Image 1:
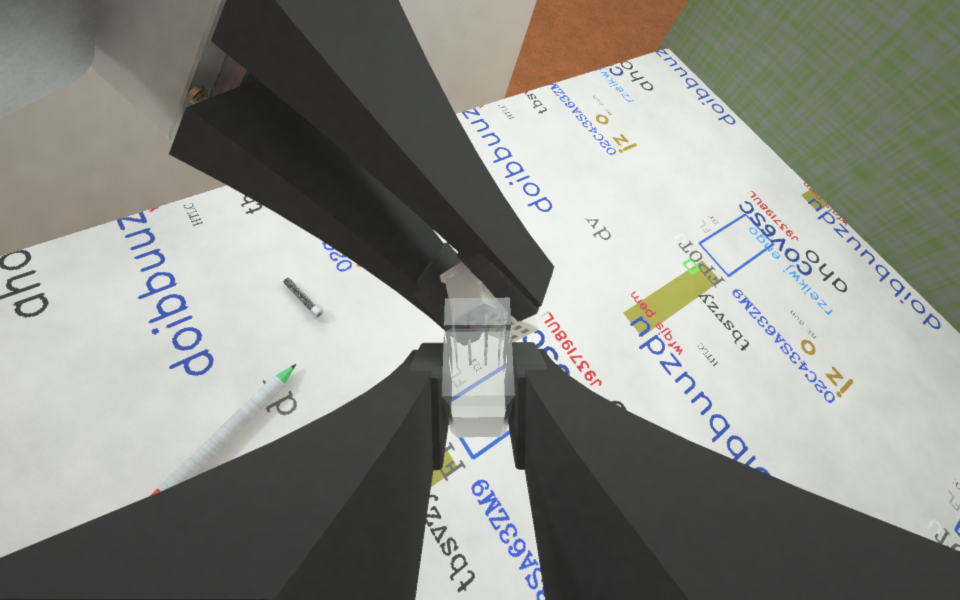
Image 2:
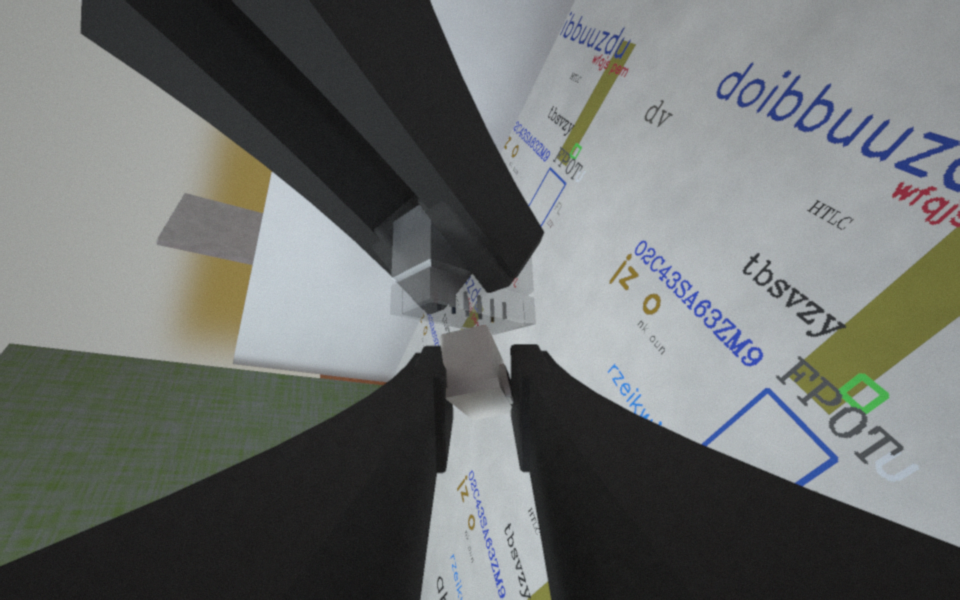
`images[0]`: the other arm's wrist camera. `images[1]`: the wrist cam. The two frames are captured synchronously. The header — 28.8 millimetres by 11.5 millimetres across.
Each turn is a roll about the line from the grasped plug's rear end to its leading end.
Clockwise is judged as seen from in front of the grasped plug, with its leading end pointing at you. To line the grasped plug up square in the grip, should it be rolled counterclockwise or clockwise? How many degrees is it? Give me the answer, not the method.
10° counterclockwise
